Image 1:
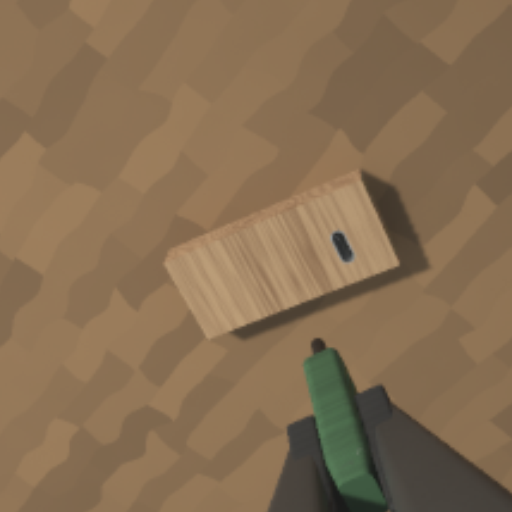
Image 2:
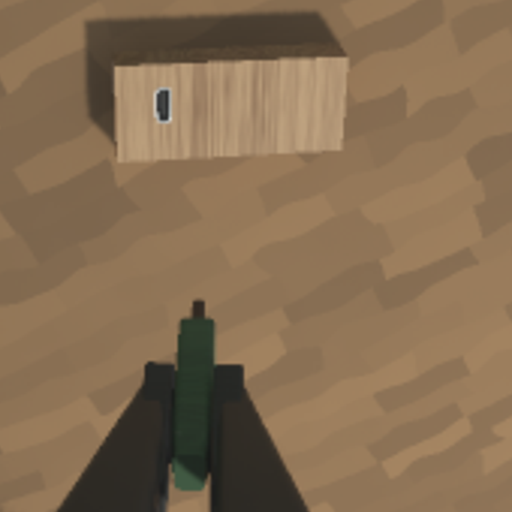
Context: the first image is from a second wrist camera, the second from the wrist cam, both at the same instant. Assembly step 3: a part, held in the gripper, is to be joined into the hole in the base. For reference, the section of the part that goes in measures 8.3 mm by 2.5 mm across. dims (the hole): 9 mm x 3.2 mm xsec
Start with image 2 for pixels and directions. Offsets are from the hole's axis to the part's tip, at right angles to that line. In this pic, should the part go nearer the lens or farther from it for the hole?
Nearer
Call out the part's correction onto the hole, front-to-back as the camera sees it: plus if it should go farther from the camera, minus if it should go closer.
-10.7 mm
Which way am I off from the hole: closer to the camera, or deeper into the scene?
Deeper into the scene.
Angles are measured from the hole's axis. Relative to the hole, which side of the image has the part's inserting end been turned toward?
Right
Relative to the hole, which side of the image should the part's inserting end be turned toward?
Left
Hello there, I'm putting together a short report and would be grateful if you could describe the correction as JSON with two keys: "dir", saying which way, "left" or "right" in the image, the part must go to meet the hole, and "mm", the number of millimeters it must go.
{"dir": "right", "mm": 2.2}
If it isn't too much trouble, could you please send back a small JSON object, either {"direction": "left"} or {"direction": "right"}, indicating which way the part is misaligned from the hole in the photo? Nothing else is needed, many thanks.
{"direction": "left"}
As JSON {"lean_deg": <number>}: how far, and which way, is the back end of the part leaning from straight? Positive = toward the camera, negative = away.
{"lean_deg": 2}
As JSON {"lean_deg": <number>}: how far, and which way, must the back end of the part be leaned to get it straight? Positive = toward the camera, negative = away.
{"lean_deg": -2}
